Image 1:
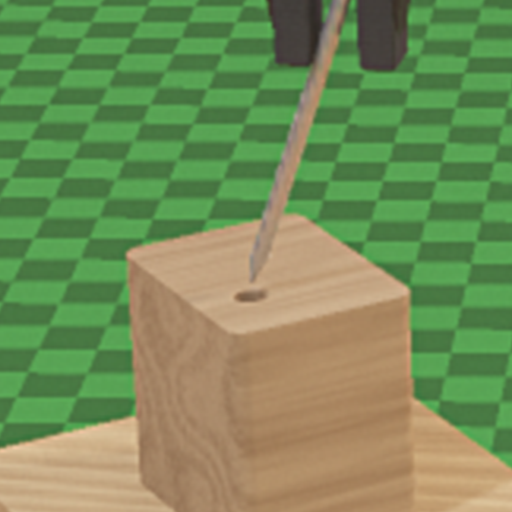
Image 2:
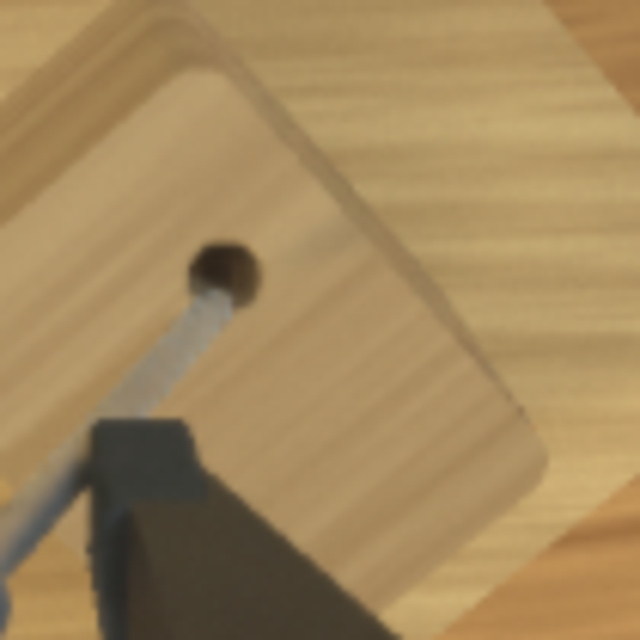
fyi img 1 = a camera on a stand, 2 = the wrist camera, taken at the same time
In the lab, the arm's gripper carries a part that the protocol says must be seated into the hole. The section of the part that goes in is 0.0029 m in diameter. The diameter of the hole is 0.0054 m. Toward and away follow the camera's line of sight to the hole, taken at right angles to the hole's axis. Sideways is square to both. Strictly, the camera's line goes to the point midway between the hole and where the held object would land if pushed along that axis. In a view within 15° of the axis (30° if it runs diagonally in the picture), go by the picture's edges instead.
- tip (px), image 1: x=251, y=281
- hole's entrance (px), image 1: x=250, y=294
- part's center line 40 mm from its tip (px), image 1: x=322, y=61
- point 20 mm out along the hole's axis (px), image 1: x=244, y=176
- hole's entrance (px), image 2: x=225, y=279
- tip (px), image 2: x=226, y=294
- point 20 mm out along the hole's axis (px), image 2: x=257, y=361
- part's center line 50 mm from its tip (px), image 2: x=22, y=524
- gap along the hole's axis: 2 mm
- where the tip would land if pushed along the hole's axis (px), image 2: x=224, y=287
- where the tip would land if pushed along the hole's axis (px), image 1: x=251, y=293

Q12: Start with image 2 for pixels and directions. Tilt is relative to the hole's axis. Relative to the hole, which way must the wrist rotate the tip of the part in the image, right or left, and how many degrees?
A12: Left, 18 degrees

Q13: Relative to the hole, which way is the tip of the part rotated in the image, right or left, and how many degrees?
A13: Right, 18 degrees

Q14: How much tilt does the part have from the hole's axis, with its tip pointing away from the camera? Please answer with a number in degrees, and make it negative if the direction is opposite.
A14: 8
